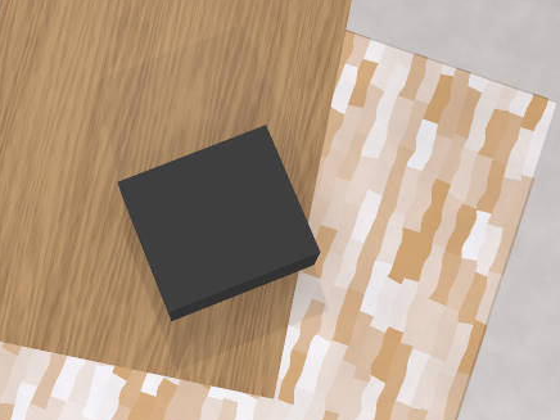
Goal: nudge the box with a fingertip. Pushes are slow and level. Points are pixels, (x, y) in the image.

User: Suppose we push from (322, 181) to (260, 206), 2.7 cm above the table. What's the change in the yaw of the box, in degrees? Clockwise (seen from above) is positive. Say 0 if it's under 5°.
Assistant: 0
